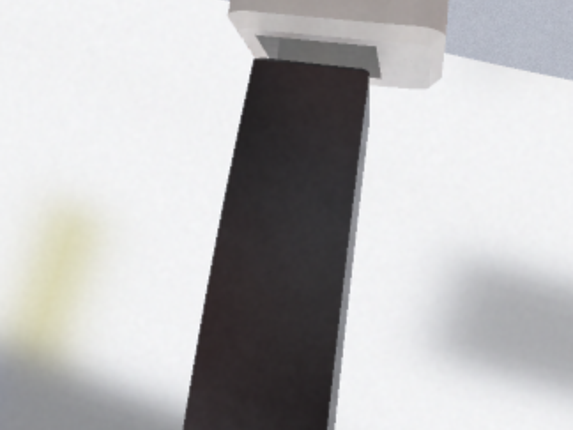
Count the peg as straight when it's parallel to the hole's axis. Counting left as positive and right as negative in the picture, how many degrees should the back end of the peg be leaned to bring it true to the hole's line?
-2°
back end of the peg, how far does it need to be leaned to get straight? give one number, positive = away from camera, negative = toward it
+14°
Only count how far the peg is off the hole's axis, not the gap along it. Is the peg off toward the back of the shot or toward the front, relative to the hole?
Toward the front
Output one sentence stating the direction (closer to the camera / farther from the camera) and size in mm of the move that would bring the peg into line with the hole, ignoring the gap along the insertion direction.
Move it 1.9 mm farther from the camera.
